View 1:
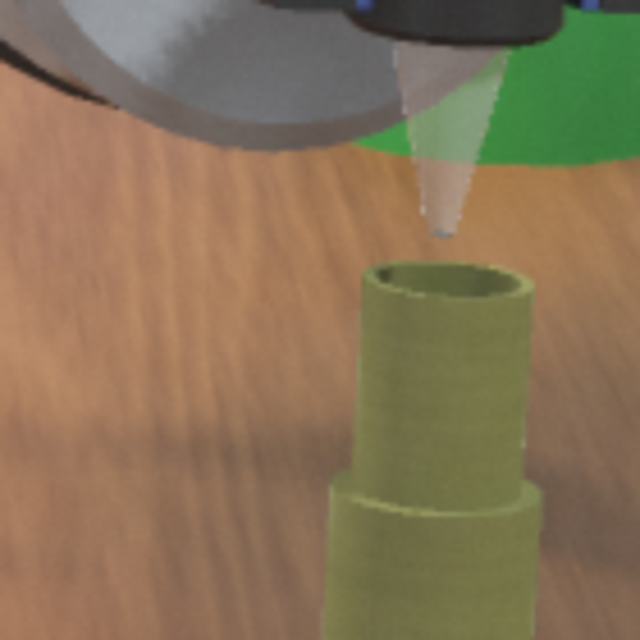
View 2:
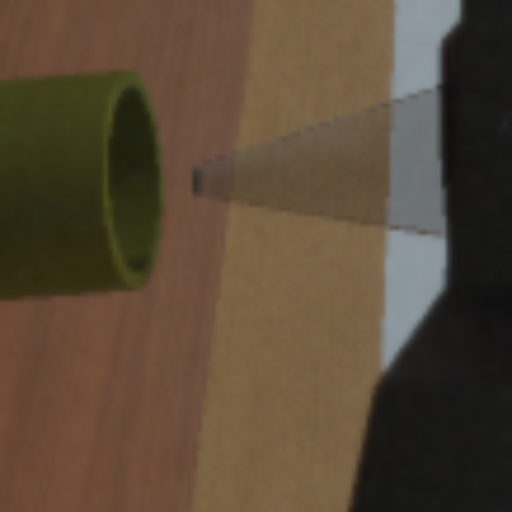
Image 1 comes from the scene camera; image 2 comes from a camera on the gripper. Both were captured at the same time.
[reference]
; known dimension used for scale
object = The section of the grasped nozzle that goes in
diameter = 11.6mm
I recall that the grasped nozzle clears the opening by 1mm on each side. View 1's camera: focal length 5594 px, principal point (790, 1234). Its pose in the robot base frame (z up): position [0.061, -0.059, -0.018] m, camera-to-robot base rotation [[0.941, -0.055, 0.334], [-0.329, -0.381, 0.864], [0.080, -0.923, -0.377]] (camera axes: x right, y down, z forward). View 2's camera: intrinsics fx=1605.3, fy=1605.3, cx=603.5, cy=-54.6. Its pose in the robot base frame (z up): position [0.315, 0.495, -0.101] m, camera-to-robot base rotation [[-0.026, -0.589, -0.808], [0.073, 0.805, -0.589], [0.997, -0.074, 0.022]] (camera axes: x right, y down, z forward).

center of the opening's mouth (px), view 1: (448, 279)
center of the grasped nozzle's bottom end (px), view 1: (440, 234)
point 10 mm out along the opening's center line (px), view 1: (454, 172)
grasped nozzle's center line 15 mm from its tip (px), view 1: (449, 72)
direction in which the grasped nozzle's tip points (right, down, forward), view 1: [-0.08, 0.92, 0.38]
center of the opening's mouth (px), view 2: (135, 179)
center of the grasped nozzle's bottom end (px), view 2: (195, 180)
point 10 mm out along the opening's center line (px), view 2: (270, 168)
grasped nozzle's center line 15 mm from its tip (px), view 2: (397, 165)
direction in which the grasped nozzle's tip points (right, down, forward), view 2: [-1.00, 0.07, -0.02]
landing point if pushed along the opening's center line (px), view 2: (138, 185)
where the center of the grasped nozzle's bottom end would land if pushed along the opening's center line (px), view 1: (438, 279)
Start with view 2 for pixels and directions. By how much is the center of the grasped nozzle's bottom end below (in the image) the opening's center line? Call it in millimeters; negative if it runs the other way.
0.5
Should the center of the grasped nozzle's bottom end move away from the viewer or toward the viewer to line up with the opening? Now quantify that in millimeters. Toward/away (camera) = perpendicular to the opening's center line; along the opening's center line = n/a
toward, 0.9 mm
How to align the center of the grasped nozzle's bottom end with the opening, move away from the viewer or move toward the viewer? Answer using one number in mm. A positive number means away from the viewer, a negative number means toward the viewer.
-0.9
